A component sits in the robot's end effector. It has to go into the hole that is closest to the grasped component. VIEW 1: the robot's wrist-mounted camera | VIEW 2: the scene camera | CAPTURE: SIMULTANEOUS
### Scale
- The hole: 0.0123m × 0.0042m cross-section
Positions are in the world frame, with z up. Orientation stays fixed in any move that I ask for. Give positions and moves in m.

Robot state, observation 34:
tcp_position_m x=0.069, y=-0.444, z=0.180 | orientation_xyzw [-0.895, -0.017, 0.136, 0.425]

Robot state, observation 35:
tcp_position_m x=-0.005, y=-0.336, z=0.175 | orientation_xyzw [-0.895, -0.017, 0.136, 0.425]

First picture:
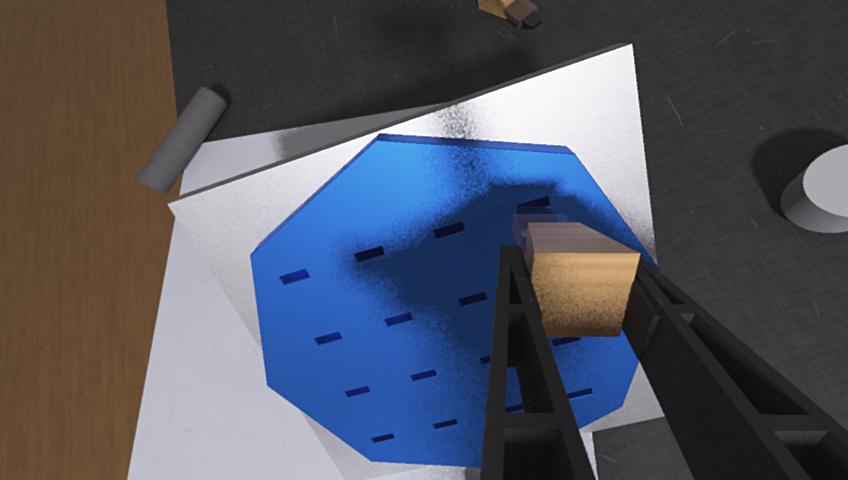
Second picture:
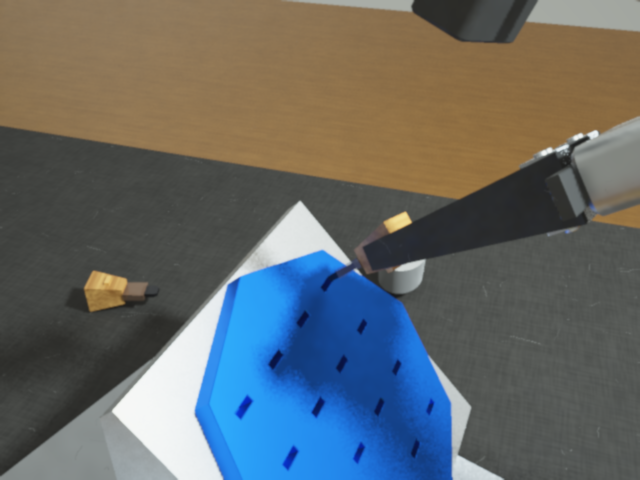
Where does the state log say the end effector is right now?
x=-0.005, y=-0.336, z=0.175
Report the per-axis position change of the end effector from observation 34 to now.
x=-0.074, y=0.108, z=-0.005
